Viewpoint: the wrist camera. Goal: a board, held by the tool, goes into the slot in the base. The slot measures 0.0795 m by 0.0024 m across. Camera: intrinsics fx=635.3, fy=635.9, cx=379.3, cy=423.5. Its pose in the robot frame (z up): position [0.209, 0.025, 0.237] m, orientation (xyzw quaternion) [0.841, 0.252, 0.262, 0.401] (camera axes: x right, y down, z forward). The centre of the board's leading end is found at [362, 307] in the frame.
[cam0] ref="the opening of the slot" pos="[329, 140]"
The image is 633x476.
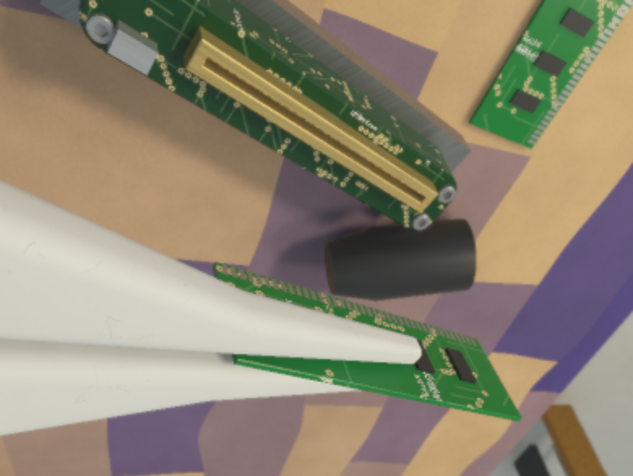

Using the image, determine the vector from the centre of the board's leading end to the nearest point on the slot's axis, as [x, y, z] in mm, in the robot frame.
[-2.6, 8.9, 0.0]

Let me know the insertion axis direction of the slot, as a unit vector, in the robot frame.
[0.00, 0.00, -1.00]

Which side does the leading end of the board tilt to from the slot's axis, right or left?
Left

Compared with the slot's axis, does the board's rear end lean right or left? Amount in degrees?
4° right

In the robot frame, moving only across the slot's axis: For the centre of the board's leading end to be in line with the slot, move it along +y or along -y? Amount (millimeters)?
9 mm +y

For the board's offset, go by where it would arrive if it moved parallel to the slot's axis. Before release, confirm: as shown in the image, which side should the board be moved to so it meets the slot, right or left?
Right

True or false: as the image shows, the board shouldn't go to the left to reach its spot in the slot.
True

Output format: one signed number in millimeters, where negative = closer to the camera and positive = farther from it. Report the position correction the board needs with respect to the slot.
-7

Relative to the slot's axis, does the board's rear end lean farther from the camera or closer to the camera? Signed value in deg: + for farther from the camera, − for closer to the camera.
-3

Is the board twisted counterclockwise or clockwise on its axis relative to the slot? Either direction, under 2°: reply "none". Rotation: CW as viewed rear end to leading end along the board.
Counterclockwise
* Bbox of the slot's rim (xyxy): [206, 60, 423, 201]
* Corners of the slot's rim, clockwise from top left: [211, 60], [423, 196], [418, 201], [206, 68]
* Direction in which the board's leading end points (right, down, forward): [-0.29, -0.75, 0.59]
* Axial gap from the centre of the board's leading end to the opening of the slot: 60 mm
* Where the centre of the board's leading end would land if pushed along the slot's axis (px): [318, 168]
